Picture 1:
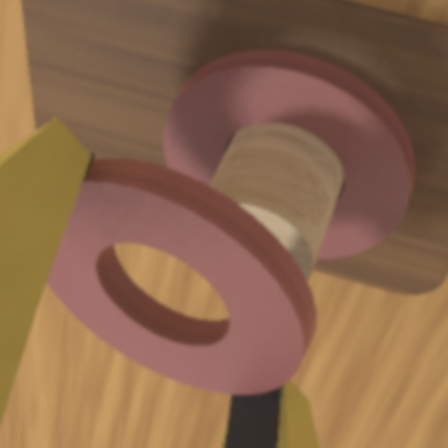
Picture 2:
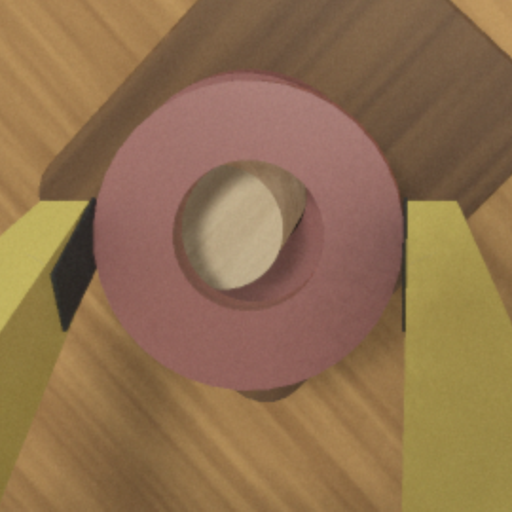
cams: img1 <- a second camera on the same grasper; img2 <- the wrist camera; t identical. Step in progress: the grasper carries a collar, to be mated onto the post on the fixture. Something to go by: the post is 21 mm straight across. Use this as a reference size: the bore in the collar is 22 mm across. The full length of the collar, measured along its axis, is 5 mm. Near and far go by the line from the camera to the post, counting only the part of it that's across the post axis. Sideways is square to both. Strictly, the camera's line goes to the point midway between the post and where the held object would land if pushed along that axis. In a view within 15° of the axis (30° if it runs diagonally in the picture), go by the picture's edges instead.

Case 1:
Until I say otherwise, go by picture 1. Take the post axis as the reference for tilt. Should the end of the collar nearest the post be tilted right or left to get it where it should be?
left
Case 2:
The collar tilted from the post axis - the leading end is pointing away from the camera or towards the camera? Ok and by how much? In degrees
4° towards
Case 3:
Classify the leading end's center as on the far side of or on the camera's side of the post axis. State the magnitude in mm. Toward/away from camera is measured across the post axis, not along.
1.9 mm to the camera's side
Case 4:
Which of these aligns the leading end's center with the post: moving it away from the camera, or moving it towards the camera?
away
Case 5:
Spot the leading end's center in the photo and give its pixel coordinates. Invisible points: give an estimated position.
(178, 270)
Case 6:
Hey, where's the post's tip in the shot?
(250, 250)
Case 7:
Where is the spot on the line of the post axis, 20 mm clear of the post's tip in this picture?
(208, 351)
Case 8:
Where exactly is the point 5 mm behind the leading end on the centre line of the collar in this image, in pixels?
(162, 295)
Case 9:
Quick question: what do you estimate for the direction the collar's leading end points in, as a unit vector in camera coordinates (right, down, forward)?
[0.37, -0.61, 0.70]
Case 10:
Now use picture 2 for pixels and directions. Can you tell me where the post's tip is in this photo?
(219, 227)
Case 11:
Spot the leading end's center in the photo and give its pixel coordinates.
(254, 228)
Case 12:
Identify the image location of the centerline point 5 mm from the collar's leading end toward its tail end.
(248, 235)
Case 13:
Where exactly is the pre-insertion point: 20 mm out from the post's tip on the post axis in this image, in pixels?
(181, 271)
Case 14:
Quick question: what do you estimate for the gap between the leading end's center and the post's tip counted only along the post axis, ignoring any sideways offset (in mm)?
10.5
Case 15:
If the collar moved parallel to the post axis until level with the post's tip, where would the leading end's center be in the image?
(269, 208)
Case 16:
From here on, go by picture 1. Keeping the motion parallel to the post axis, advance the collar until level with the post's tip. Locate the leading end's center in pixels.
(202, 221)
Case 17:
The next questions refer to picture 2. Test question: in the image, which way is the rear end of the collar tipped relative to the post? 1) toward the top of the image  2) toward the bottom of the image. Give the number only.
1
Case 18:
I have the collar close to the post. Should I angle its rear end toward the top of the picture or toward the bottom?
Bottom
